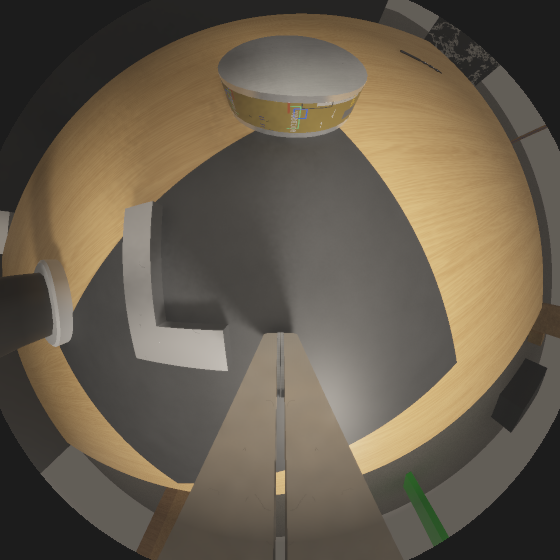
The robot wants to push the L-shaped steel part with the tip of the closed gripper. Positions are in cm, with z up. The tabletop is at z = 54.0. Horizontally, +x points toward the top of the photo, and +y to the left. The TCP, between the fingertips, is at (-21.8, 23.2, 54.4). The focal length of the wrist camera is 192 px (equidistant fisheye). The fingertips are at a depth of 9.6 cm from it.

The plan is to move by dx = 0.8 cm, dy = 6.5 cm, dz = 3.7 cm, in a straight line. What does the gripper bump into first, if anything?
Nothing

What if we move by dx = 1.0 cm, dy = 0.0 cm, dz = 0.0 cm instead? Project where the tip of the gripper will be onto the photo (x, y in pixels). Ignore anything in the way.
(280, 319)
